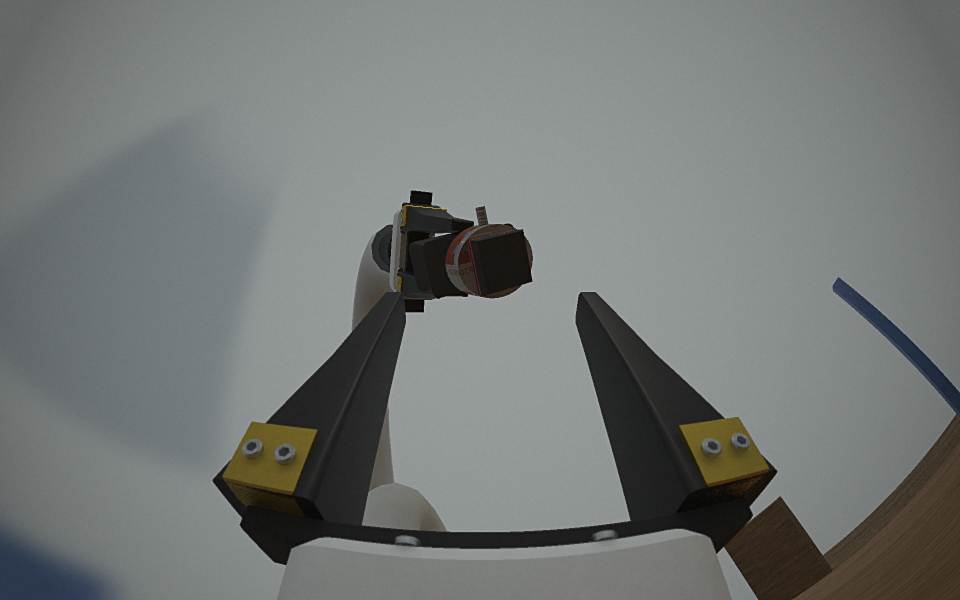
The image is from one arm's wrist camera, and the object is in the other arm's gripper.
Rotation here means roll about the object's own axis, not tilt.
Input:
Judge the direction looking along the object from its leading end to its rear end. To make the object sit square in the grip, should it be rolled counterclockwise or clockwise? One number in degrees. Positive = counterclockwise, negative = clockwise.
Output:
-17
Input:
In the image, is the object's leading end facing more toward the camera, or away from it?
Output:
Toward
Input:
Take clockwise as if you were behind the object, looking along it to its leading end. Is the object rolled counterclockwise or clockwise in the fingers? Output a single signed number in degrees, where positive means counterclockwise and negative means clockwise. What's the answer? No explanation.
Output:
-17
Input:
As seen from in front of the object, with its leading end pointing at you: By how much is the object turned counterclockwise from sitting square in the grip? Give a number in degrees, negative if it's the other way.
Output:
+17
